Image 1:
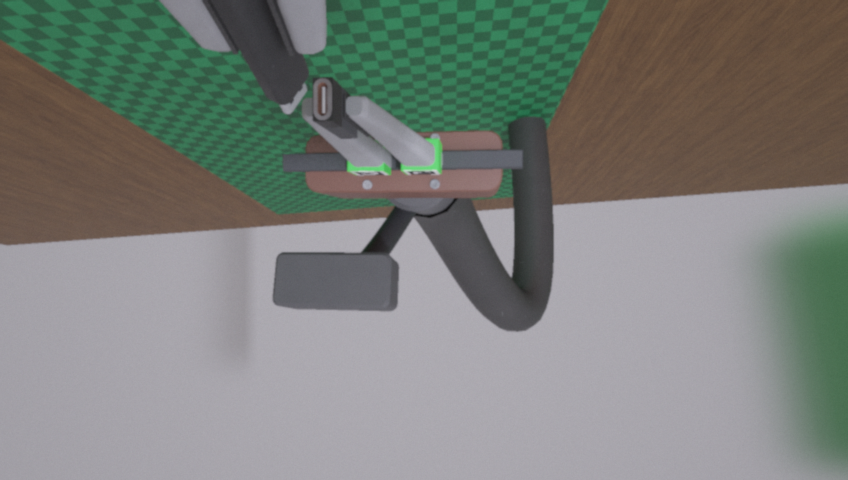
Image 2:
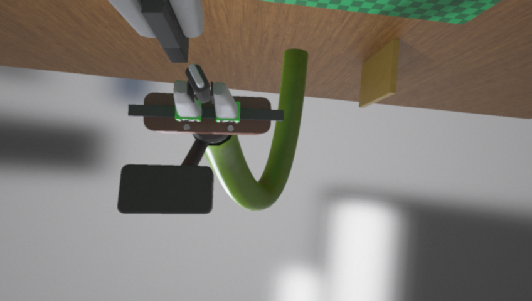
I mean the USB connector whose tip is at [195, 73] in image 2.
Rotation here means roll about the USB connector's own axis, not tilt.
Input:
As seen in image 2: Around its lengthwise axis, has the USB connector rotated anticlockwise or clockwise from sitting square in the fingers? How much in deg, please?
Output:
28° anticlockwise
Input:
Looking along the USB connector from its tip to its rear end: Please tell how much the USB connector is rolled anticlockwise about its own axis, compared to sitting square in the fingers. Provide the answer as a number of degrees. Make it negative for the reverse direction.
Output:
28
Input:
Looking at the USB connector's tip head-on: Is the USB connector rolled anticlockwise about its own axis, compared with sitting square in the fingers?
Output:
Yes
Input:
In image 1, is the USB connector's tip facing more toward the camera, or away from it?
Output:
Away
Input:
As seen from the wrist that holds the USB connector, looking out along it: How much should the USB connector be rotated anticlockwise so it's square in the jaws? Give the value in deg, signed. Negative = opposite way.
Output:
28
